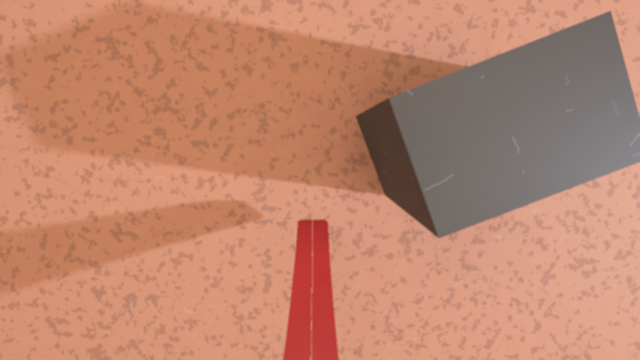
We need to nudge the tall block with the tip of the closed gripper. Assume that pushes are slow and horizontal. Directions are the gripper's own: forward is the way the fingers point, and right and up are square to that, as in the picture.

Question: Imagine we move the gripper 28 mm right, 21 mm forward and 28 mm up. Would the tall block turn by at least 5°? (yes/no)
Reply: yes

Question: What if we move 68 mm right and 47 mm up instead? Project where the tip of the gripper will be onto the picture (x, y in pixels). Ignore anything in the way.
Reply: [550, 122]

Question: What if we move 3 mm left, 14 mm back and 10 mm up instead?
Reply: [304, 237]

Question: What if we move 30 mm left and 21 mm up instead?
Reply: [224, 182]

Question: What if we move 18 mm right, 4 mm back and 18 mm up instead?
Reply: [366, 201]

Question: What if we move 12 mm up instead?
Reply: [313, 203]
